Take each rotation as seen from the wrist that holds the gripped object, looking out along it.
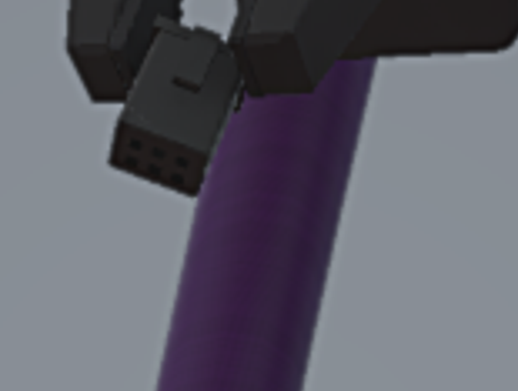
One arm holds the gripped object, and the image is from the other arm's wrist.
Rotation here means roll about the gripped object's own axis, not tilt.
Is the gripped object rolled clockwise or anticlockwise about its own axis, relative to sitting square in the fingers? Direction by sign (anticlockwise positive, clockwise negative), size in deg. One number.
+29.5
